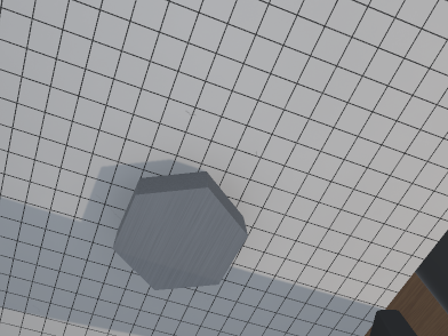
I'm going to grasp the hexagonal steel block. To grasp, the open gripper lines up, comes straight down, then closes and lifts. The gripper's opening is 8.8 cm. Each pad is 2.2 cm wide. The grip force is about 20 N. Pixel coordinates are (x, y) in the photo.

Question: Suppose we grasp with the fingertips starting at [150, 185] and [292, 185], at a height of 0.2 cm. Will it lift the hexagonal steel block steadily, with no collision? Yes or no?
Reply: No
